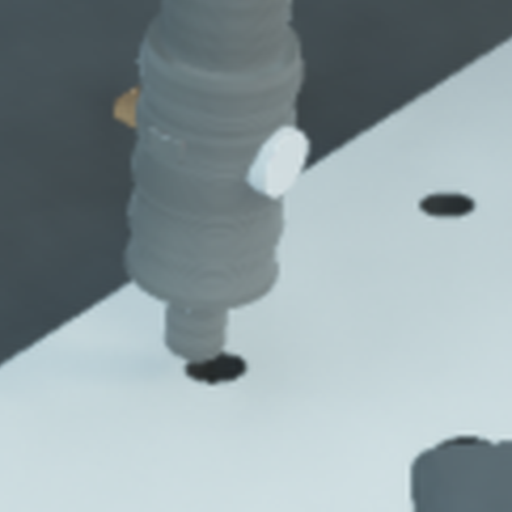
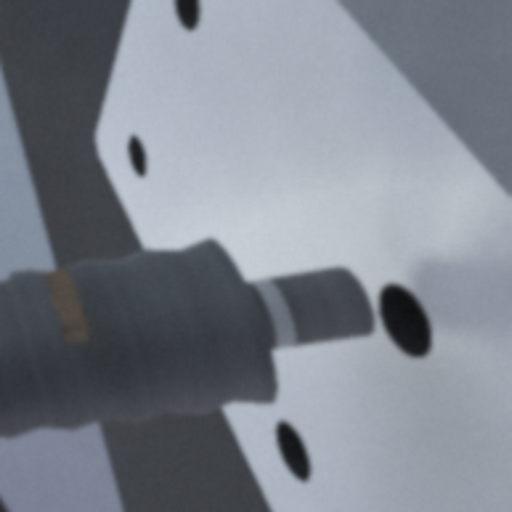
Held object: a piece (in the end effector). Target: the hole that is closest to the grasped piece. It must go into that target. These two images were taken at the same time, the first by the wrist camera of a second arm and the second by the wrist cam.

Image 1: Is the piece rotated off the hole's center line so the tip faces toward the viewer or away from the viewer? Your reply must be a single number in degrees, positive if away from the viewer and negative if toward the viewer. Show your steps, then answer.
If it were straight, the piece would be seen about 61° from end-on
It's seen about 53° from end-on
Its back end leans 61 - 53 = 8° toward the viewer, so its tip points away from the viewer
=> 8

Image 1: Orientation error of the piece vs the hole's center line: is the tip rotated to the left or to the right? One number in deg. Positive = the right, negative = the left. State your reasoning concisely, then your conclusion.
Tip at [194, 343]
30 mm back along its center line: [218, 93]
If it were straight, that would be at [177, 71]
The difference has a component of 39.2 px to the right
At about 10.44 px/mm, that's 39.2 / 10.44 = 3.8 mm
Its back end leans asin(3.8 / 30) = 7° that way, so its tip points to the left
=> -7

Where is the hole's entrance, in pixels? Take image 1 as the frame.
[215, 367]

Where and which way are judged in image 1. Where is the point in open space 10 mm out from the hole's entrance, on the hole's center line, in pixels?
[210, 282]

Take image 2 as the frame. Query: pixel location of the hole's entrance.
[404, 320]

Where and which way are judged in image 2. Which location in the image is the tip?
[356, 300]

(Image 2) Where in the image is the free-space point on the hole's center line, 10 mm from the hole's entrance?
[288, 332]

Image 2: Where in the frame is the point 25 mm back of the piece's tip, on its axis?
[72, 344]

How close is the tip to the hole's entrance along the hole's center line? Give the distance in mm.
3.5 mm

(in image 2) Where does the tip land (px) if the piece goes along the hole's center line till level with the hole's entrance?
[396, 295]

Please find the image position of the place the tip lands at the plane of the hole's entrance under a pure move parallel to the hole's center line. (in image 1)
[196, 372]
